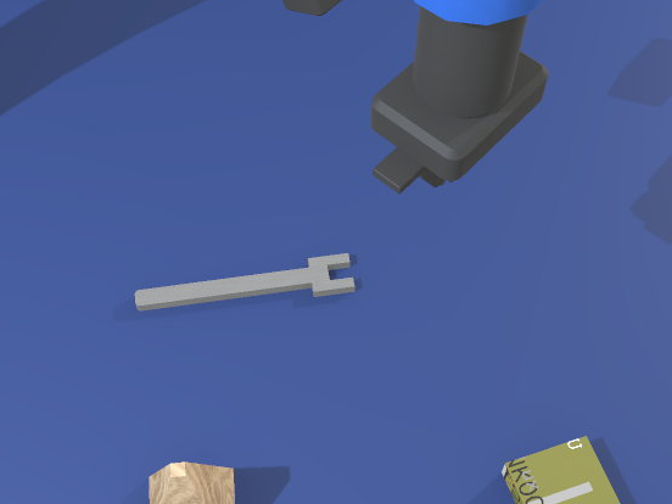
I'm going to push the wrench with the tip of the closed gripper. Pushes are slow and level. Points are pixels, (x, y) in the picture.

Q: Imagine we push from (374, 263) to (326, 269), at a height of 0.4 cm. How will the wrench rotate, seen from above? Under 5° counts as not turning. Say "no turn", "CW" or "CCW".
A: no turn
